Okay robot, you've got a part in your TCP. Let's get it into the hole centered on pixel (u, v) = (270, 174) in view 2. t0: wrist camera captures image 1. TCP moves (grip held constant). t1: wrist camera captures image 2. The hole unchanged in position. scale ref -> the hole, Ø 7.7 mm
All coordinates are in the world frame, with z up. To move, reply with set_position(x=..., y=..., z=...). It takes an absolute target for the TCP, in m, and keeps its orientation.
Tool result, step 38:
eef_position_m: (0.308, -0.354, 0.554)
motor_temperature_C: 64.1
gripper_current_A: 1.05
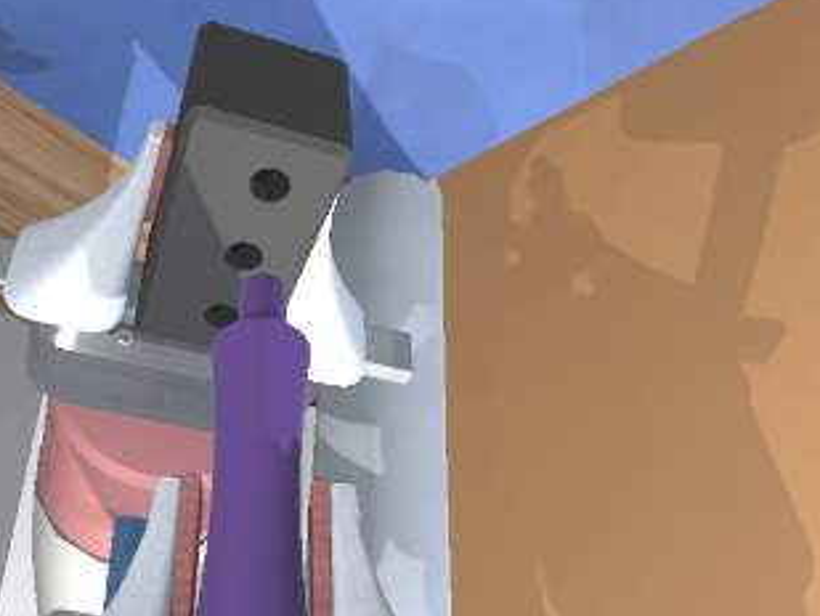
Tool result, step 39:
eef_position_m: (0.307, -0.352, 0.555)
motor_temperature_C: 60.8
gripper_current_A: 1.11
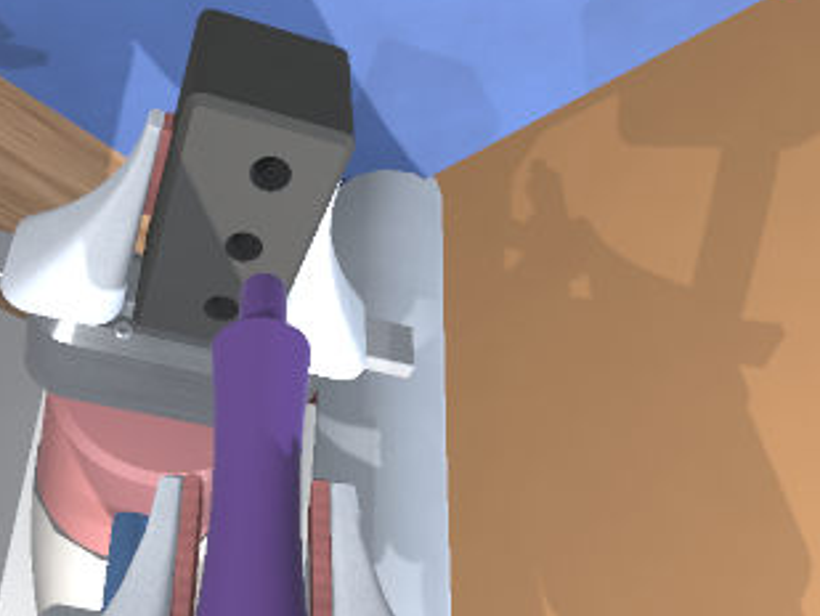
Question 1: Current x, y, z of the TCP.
(0.307, -0.352, 0.555)

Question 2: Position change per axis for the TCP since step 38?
(-0.001, 0.002, 0.001)
